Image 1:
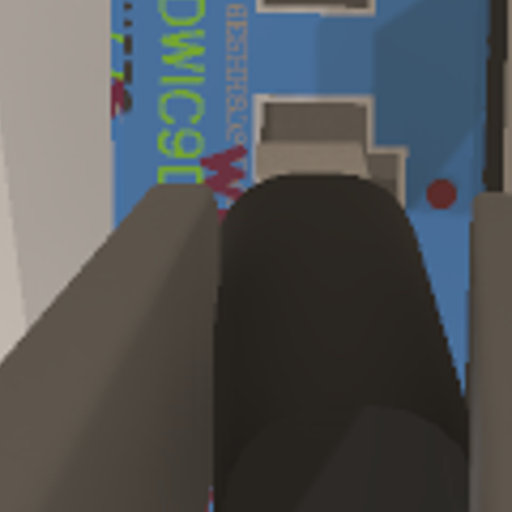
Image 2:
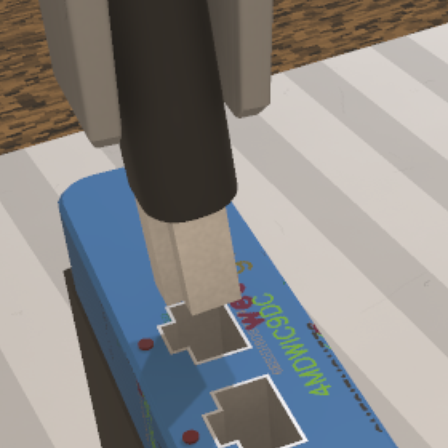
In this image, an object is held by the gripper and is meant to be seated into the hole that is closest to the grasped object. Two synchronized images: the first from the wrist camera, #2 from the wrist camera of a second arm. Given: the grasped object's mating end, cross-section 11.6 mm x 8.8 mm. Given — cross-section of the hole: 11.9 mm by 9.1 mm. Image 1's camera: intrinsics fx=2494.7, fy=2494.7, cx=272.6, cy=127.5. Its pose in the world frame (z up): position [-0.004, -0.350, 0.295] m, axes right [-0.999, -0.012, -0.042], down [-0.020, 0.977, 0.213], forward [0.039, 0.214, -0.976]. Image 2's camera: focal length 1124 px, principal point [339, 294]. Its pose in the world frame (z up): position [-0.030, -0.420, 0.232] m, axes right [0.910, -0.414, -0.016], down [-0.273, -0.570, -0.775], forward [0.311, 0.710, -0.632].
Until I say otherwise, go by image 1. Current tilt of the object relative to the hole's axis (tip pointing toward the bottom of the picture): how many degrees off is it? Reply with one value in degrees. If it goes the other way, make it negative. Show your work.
Tip at [306, 230]
30 mm back along its center line: [326, 382]
If it were straight, that would be at [289, 378]
The difference has a component of 3.4 px toward the bottom of the picture
At about 18.58 px/mm, that's 3.4 / 18.58 = 0.2 mm
Its back end leans asin(0.2 / 30) = 0° that way
Answer: 0
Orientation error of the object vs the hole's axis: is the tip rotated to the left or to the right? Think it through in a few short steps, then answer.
Tip at [306, 230]
30 mm back along its center line: [326, 382]
If it were straight, that would be at [289, 378]
The difference has a component of 37.2 px to the right
At about 19.45 px/mm, that's 37.2 / 19.45 = 1.9 mm
Its back end leans asin(1.9 / 30) = 4° that way, so its tip points to the left
Answer: left
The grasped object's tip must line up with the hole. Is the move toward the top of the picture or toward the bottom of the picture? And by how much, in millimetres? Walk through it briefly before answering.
Tip at [306, 230], hole at [312, 190]
Gap along the axis ≈ 6.7 mm
Pushed straight in, it lands at [309, 205]
Its miss has a component of 14.2 px toward the bottom of the picture
Scale that way ≈ 14.77 px/mm
Offset = 14.2 / 14.77 = 1.0 mm
Answer: up, 1.0 mm
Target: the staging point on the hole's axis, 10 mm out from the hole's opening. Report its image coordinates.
[308, 229]
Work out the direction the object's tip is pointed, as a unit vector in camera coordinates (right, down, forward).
[-0.02, -0.22, 0.98]
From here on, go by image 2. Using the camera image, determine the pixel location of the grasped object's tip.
[202, 282]
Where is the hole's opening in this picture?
[207, 327]
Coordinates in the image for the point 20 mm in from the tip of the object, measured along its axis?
[175, 152]
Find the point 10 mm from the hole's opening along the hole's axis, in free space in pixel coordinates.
[200, 267]
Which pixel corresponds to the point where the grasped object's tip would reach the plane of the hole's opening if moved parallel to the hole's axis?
[206, 322]
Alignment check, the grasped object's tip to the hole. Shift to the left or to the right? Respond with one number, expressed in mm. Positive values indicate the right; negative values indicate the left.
0.0
